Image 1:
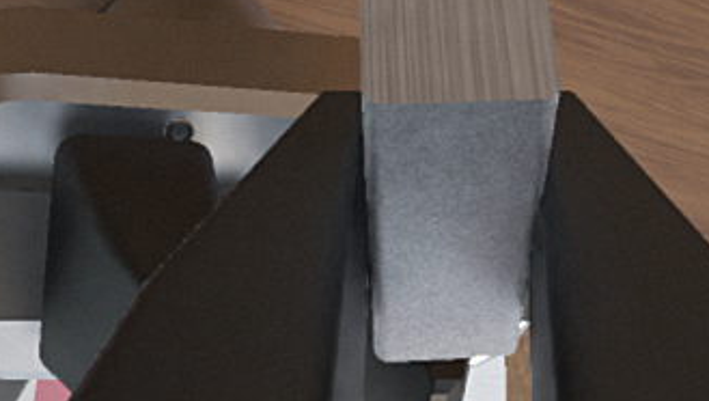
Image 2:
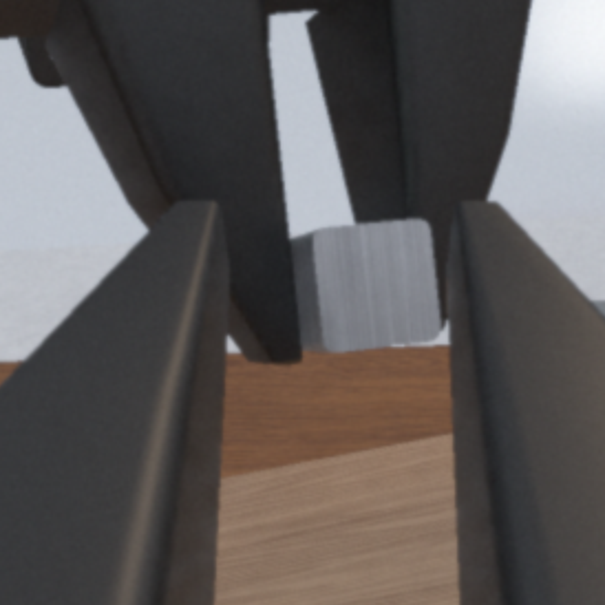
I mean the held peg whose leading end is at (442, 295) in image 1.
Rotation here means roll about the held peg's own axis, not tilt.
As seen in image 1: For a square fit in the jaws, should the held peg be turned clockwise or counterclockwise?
clockwise

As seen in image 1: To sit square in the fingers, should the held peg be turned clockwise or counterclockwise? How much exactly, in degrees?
clockwise, 4 degrees
